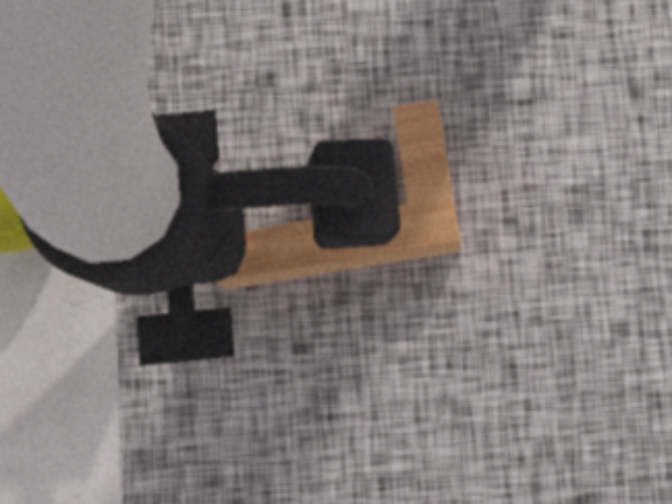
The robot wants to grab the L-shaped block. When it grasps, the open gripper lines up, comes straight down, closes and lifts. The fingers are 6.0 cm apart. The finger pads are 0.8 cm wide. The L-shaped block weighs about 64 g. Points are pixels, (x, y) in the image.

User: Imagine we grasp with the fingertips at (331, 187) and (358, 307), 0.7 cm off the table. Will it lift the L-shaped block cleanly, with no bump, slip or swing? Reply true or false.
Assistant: true
